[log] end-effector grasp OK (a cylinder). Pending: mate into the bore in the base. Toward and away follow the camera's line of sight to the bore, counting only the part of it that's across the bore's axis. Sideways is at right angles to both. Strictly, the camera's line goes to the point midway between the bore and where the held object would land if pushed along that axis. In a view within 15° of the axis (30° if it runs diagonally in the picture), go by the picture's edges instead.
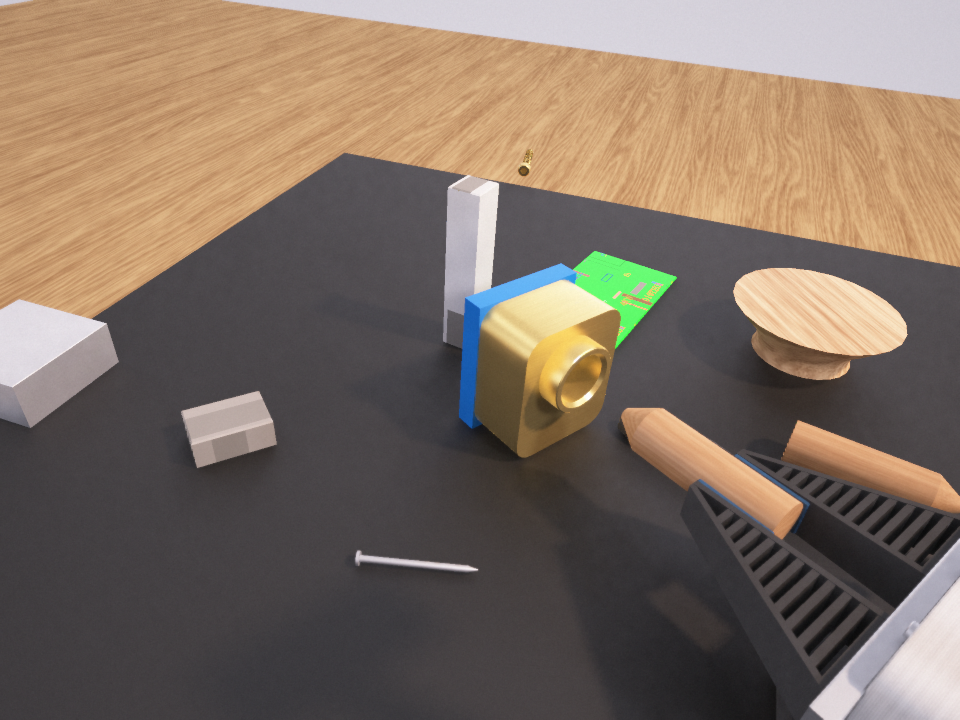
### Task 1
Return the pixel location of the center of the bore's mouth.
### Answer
(584, 381)
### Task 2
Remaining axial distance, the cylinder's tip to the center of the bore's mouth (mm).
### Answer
21.8 mm
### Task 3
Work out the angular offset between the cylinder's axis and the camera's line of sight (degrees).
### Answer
64
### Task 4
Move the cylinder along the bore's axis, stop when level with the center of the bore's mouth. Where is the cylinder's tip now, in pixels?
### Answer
(582, 382)
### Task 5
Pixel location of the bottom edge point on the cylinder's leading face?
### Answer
(621, 418)
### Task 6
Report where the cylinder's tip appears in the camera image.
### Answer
(625, 413)
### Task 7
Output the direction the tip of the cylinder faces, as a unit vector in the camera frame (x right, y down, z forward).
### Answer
[-0.62, -0.49, 0.61]
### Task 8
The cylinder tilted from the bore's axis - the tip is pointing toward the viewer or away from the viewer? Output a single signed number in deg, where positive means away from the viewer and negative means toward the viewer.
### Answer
0
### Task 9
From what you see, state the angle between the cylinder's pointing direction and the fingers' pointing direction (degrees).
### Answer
0
